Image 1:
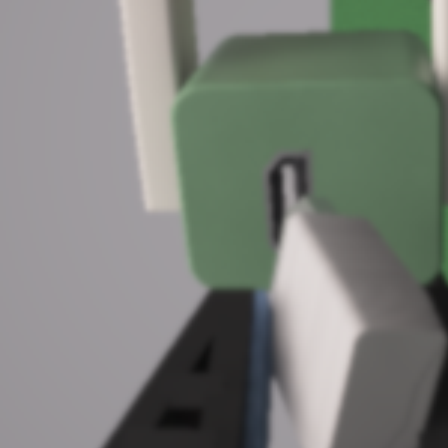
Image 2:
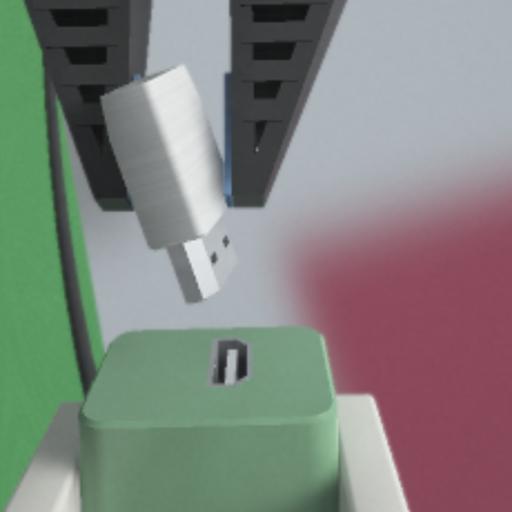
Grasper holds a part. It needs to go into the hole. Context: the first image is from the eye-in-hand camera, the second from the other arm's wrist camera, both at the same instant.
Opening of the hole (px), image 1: (290, 208)
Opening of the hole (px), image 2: (231, 360)
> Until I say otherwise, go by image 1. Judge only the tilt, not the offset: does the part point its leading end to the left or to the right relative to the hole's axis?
Left
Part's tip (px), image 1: (296, 252)
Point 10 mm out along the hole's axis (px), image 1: (282, 244)
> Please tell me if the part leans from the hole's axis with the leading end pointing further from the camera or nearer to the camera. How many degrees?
6° further
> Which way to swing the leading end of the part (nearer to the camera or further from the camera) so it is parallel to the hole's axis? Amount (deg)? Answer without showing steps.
6° nearer
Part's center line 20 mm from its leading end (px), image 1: (345, 341)
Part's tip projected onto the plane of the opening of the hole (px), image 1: (304, 208)
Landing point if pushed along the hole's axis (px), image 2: (218, 361)
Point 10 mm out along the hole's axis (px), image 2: (229, 294)
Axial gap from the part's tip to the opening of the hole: 12.2 mm
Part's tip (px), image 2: (215, 280)
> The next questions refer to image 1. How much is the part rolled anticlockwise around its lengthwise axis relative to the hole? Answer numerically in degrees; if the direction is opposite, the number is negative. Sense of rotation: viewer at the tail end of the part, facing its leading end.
-14
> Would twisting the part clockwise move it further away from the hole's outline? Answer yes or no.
Yes
